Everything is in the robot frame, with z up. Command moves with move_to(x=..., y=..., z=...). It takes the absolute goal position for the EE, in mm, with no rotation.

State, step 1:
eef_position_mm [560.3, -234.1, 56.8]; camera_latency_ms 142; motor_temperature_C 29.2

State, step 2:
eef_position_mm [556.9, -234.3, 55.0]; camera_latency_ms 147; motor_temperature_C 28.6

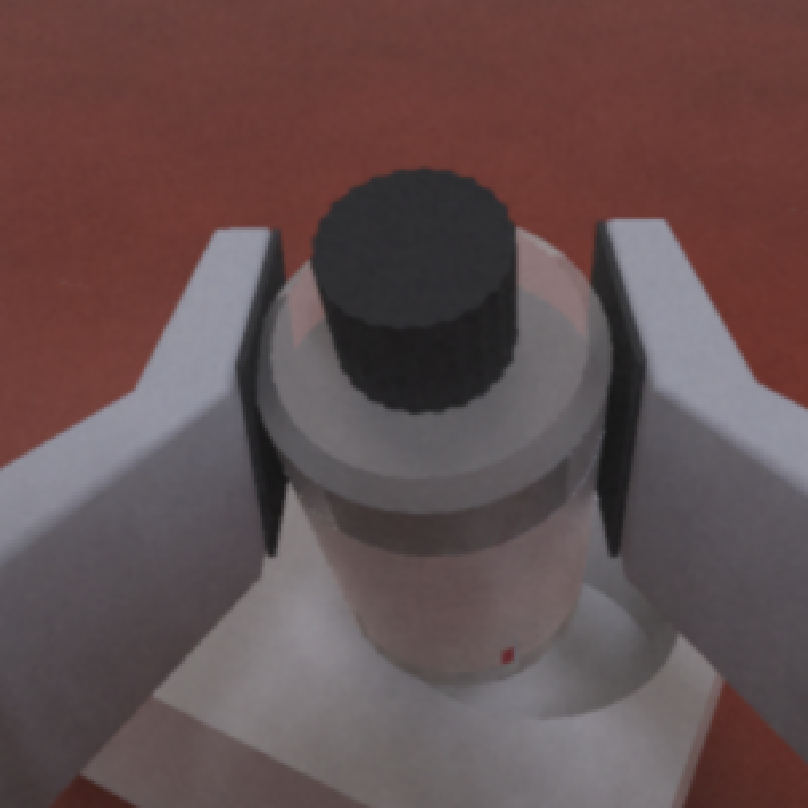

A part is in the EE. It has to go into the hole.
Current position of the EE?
[556.9, -234.3, 55.0]
